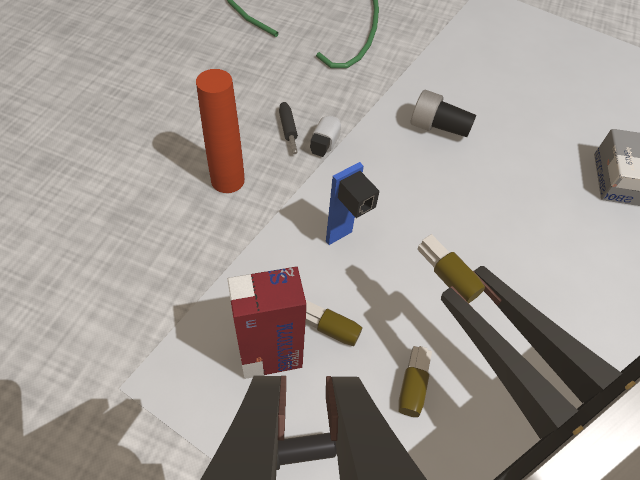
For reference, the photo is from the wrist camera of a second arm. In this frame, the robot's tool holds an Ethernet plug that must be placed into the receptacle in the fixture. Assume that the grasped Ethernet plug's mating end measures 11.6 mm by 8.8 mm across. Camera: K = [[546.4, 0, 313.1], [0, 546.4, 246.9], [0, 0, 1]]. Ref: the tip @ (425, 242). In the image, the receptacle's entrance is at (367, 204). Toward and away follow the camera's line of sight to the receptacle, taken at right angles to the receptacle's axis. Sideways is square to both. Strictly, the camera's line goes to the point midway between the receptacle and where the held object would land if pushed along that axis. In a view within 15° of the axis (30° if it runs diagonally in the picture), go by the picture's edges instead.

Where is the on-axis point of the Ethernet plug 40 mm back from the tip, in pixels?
(475, 295)

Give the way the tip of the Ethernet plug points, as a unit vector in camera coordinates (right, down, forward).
[-0.57, -0.70, 0.43]

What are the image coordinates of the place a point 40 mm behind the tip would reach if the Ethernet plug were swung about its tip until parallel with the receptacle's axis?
(475, 295)

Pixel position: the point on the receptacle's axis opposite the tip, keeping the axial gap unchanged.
(415, 256)

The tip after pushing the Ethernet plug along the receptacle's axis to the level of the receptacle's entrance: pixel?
(376, 190)

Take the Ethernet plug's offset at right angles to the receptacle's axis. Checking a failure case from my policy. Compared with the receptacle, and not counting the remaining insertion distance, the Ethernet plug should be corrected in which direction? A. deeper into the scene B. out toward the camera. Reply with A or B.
A

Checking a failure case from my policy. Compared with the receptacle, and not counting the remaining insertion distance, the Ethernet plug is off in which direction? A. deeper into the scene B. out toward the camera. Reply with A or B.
B

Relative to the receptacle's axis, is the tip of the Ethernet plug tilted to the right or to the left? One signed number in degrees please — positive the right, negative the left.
0.0

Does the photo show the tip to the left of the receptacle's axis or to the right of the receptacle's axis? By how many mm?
Right, 9.4 mm
